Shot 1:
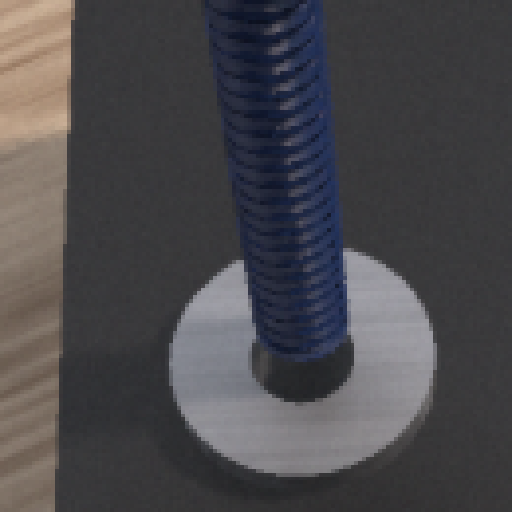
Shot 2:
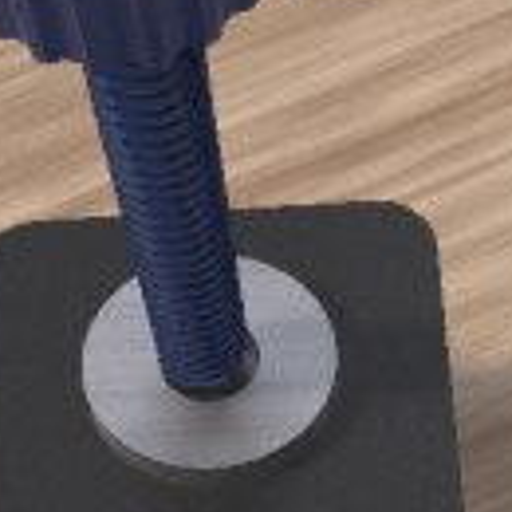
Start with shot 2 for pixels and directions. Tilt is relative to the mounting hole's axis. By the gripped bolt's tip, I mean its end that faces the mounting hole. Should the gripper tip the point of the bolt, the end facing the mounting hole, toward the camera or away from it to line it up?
Toward the camera
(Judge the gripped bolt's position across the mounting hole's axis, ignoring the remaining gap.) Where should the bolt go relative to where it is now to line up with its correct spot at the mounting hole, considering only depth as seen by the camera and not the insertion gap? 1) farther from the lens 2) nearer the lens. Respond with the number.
1
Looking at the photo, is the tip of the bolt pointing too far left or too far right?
It's pointing too far right.
